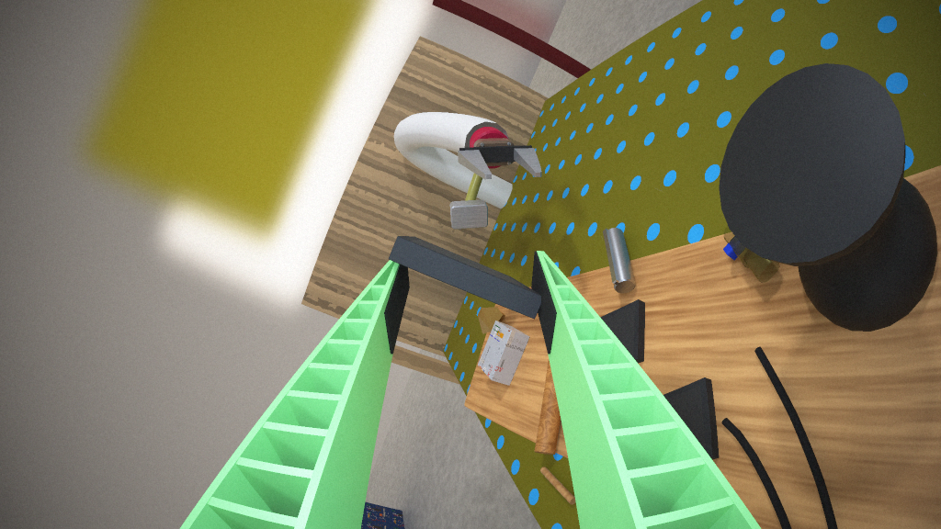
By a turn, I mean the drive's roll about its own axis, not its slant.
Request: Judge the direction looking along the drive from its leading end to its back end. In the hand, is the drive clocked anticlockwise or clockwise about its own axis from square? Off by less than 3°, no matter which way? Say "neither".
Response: anticlockwise
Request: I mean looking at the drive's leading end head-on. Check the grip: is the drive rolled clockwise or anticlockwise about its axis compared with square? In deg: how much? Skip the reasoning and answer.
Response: 23° anticlockwise
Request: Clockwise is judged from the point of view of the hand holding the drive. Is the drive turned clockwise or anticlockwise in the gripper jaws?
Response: clockwise
